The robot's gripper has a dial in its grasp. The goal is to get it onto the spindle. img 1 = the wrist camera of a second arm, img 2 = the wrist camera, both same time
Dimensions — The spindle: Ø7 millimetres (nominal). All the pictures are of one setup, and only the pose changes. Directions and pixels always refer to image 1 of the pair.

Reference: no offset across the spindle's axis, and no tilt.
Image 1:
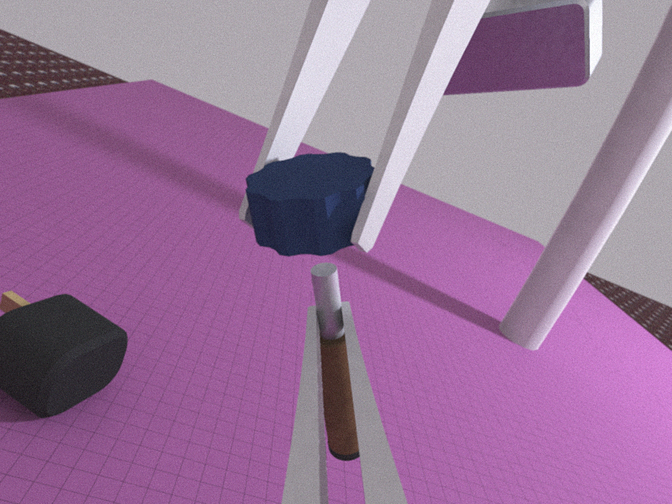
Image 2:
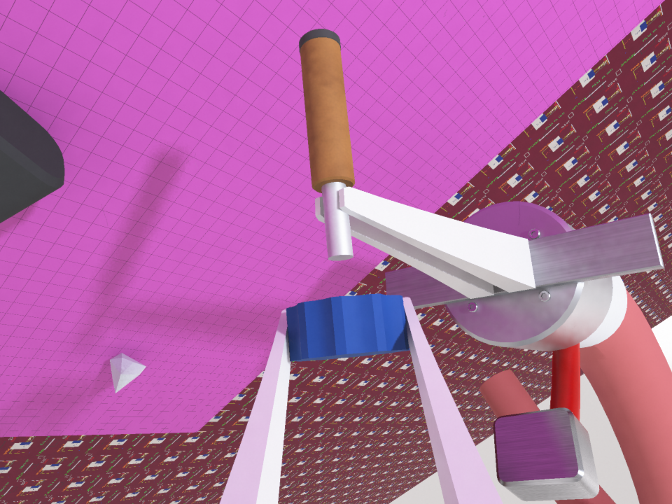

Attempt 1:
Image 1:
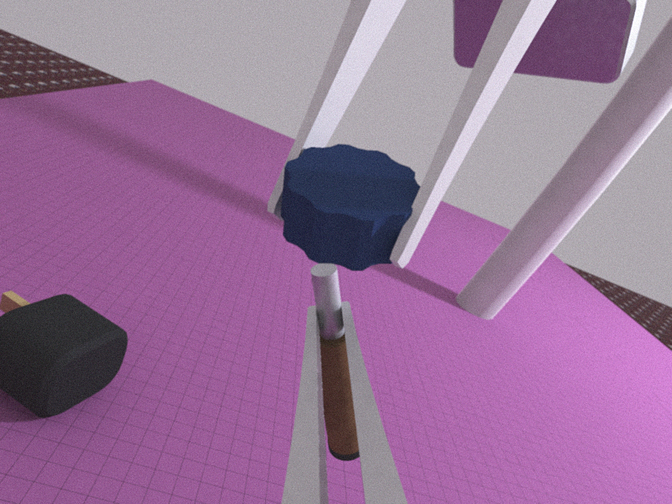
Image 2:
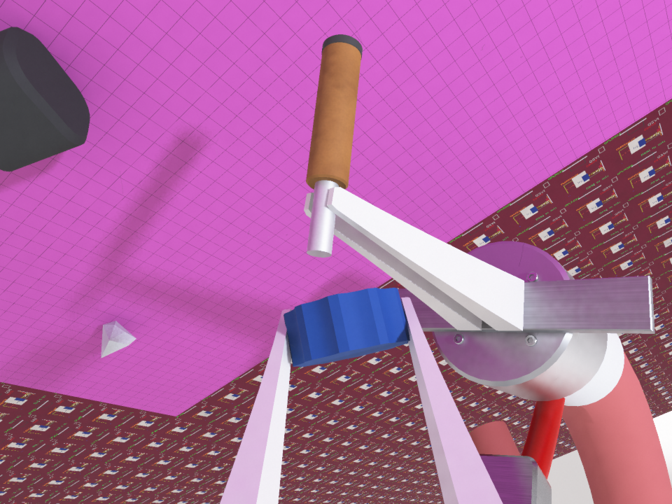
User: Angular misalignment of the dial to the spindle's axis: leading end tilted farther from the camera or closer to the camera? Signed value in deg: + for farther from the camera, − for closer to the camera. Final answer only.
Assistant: +12
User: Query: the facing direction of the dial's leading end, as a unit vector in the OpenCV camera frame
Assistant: [-0.14, 0.76, 0.64]
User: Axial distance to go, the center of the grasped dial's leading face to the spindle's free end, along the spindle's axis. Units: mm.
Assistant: 13.7 mm

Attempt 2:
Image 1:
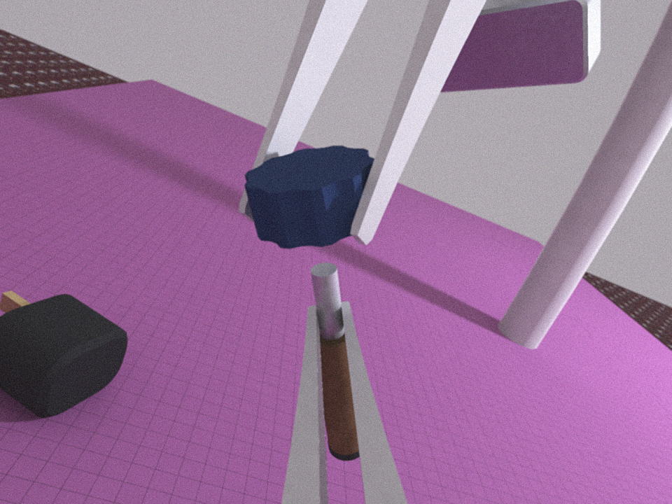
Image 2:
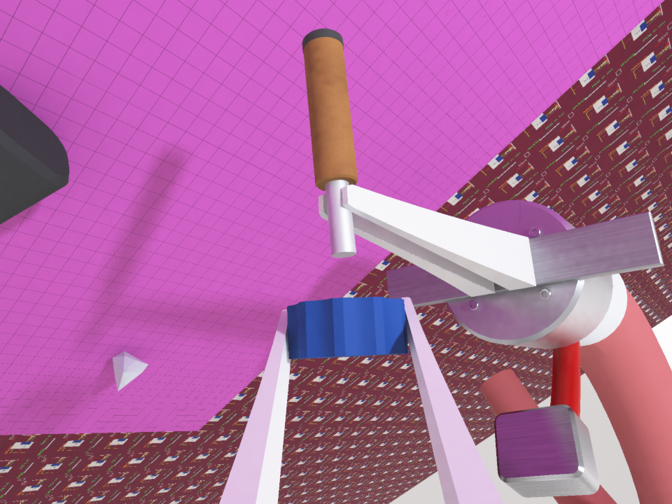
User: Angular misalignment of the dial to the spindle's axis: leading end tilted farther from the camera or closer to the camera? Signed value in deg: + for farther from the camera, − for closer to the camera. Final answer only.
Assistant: -1
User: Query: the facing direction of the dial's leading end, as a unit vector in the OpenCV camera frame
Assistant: [0.15, 0.87, 0.48]
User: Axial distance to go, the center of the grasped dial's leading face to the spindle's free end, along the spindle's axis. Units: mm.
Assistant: 14.2 mm

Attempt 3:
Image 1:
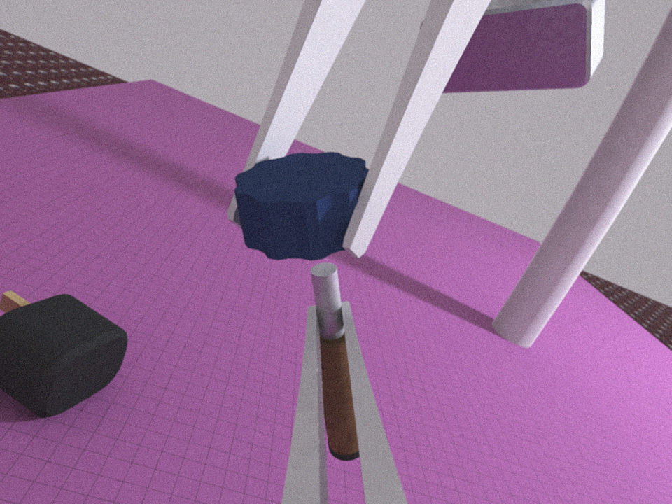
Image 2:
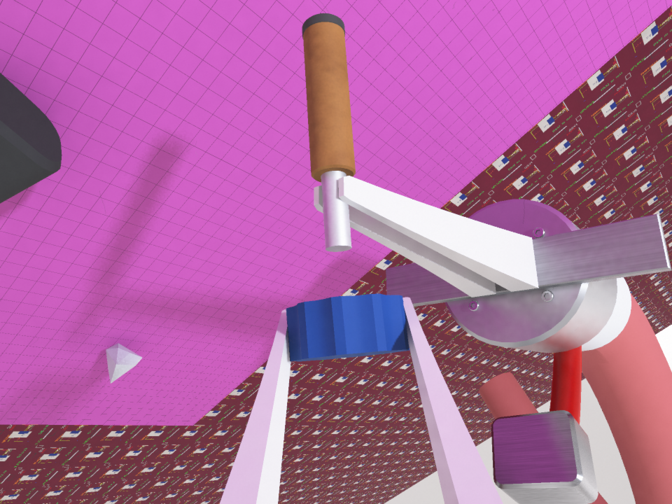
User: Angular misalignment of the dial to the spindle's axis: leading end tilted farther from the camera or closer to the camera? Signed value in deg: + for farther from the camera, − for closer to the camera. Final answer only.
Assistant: +1
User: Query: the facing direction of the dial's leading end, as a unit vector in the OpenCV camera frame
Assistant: [0.08, 0.86, 0.50]
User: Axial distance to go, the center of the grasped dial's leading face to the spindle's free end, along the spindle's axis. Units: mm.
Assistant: 14.6 mm
